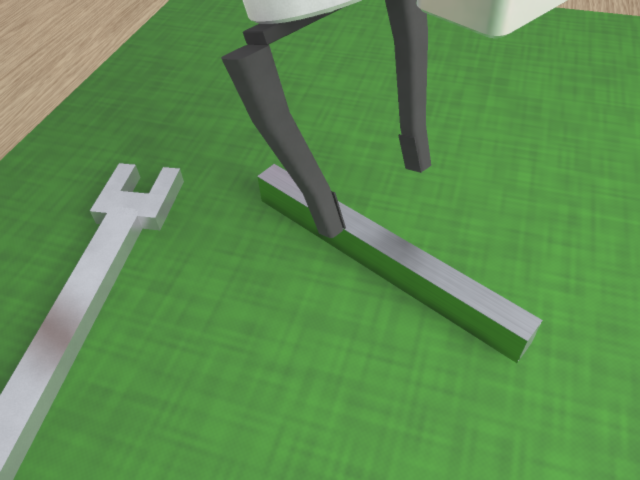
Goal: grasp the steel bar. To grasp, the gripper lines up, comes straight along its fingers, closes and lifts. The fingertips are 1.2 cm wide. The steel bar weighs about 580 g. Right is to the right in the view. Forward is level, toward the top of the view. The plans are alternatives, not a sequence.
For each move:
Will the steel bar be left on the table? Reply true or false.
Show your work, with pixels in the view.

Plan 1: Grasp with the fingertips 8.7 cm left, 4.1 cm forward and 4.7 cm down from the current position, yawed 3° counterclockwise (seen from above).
Open fingertips: [207, 232] and [275, 184]
Their height above the table: 0.6 cm
Way in: a finger hits the steel bar at [274, 164].
Answer: true

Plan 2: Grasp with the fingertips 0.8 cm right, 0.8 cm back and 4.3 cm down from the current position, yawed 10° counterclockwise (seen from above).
Open fingertips: [359, 289] and [413, 226]
Their height above the table: 0.9 cm
Way in: clear.
The fingers overlap it by 1.7 cm from their tips.
Width at the pads: 1.7 cm
Once gripped, the pads press on it head-on.
Weight: about 580 g
Center of mass: [381, 251]
The pads can hold that.
Answer: false

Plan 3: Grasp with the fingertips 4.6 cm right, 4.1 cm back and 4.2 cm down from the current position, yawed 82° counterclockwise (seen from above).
Open fingertips: [424, 263] and [501, 334]
Their height above the table: 1.1 cm
Way in: a finger hits the steel bar at [408, 255].
Answer: true
